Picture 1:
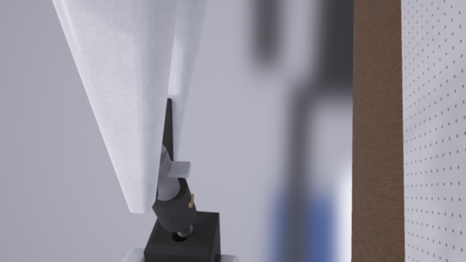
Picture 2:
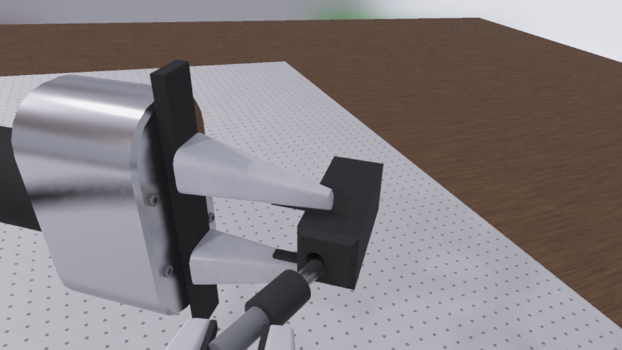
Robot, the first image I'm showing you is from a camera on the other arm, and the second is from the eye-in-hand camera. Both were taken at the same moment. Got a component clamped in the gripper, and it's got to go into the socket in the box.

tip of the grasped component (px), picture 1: (185, 229)
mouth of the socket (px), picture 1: (180, 234)
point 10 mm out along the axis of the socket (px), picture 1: (177, 214)
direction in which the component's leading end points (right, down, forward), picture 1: [0.07, 0.63, 0.77]
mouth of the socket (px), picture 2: (314, 260)
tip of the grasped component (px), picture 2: (317, 266)
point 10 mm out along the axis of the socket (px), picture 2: (306, 279)
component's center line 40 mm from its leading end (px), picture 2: (237, 337)
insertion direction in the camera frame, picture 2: [0.28, -0.50, 0.82]
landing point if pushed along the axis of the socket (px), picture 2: (318, 264)
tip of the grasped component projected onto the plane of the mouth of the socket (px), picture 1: (185, 231)
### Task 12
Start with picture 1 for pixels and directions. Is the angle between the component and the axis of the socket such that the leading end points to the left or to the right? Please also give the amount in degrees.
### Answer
right, 8.0°
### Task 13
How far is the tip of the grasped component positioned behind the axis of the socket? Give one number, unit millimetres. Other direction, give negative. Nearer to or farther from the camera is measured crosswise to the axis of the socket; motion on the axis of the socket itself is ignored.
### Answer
+1
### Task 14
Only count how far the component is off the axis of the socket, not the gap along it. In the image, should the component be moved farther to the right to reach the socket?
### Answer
No
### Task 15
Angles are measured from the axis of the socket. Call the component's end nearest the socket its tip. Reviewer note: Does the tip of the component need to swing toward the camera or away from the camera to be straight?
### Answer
The tip needs to swing 18.3° toward the camera.
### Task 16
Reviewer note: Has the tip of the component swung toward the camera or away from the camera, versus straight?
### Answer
The tip has swung 18.3° away from the camera.
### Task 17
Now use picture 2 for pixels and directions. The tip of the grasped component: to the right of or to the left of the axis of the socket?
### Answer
right
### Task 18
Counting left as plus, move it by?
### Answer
2 mm
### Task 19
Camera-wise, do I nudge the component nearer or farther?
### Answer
nearer
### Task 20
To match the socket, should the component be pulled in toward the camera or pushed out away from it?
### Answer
Pulled in
